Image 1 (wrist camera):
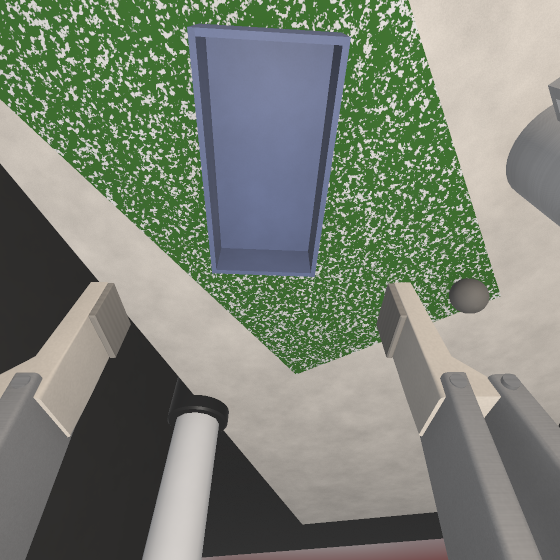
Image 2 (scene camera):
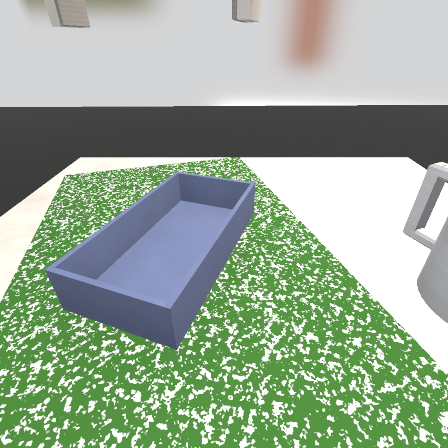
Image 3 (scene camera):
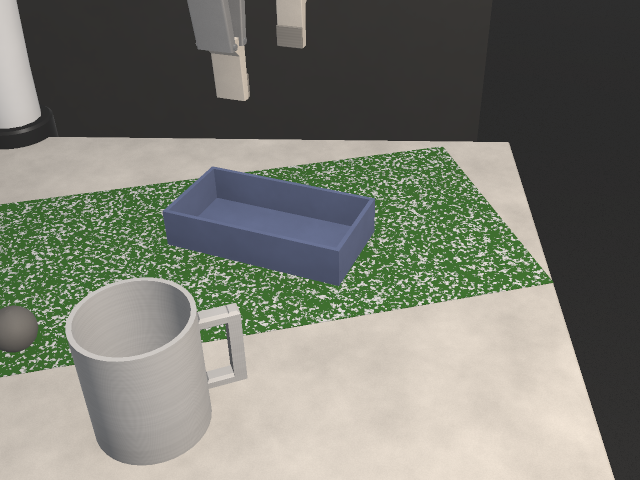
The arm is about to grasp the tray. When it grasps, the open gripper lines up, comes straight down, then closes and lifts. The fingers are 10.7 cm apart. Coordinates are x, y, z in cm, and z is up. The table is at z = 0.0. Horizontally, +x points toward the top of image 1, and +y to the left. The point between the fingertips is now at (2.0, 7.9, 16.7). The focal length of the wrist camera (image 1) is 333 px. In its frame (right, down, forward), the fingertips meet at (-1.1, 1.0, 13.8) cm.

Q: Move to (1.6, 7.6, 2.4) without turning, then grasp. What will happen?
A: It's held firmly, and lifts cleanly.

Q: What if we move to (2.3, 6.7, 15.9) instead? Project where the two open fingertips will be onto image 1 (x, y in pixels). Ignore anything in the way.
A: (156, 283) and (406, 283)

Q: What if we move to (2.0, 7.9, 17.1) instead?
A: (120, 310) and (383, 310)
